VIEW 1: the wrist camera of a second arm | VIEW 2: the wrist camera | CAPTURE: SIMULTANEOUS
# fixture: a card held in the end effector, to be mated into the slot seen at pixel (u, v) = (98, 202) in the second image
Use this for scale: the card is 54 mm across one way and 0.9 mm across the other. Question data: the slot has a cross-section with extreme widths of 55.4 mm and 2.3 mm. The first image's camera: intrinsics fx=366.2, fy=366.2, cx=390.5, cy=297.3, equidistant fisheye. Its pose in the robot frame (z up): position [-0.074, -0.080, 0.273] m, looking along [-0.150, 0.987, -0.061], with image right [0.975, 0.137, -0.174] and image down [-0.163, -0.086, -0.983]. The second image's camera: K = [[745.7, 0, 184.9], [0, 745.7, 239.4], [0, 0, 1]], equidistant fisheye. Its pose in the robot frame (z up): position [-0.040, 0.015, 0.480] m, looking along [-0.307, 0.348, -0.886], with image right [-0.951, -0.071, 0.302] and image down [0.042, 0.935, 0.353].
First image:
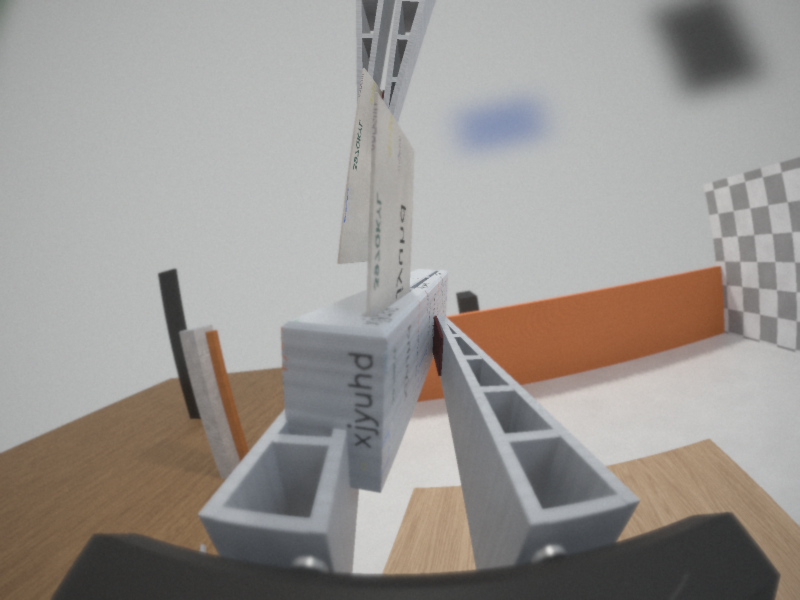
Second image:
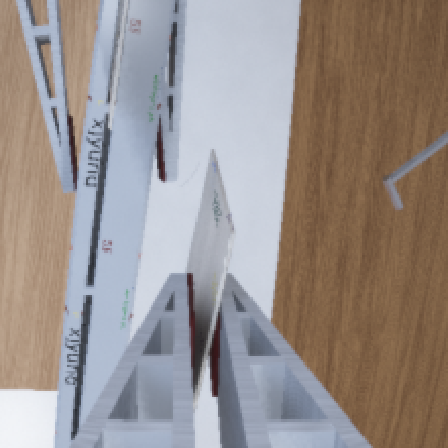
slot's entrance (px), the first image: (420, 281)
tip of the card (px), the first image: (360, 262)
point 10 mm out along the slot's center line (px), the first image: (421, 259)
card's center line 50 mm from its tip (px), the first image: (372, 159)
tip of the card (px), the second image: (194, 234)
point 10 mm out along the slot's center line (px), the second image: (98, 211)
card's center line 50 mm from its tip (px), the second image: (199, 296)
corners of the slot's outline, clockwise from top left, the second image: (105, 113), (113, 114), (93, 286), (85, 286)
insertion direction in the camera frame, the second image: [-0.09, -0.30, 0.95]
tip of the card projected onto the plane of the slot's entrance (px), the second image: (192, 227)
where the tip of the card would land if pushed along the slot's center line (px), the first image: (360, 277)
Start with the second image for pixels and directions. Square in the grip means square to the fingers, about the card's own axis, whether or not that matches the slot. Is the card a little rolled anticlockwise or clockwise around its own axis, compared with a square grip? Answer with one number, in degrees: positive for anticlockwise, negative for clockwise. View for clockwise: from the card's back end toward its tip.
-10.1
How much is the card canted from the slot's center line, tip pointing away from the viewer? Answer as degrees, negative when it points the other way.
1.1
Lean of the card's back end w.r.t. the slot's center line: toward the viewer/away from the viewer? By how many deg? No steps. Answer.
toward, 1.1°
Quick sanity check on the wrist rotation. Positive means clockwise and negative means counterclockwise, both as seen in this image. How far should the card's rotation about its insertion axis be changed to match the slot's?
-2.8°
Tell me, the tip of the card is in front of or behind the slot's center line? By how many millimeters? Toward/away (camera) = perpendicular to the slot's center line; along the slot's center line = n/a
behind, 12.5 mm
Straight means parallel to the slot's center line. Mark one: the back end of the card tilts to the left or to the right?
left
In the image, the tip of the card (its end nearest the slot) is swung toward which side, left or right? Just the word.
right
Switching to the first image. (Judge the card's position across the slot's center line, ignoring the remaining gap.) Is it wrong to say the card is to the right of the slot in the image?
Yes
